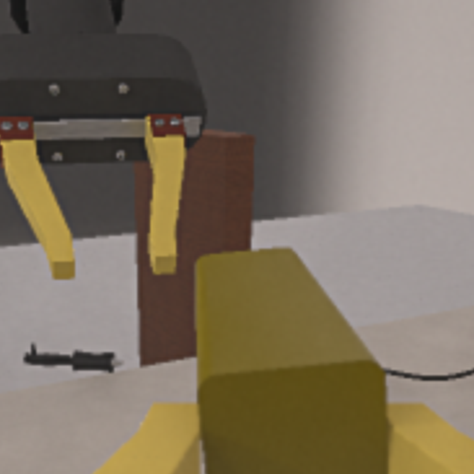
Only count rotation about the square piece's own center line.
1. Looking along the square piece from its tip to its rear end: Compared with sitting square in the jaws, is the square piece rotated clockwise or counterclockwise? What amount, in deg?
Clockwise, 6°

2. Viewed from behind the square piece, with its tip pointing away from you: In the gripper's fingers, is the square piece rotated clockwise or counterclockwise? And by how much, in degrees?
Counterclockwise, 6°

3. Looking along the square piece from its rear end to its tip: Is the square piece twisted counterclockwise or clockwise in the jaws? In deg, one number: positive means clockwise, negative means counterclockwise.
-6
